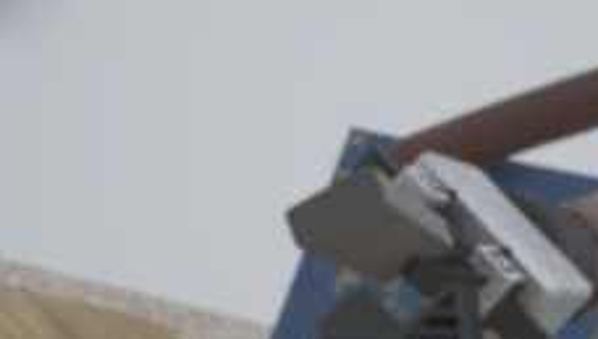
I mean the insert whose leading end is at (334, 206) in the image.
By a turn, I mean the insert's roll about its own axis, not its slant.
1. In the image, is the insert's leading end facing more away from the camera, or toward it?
toward

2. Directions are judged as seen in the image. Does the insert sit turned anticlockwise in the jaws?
no

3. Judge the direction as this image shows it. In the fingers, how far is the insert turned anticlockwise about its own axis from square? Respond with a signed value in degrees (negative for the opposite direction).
-17
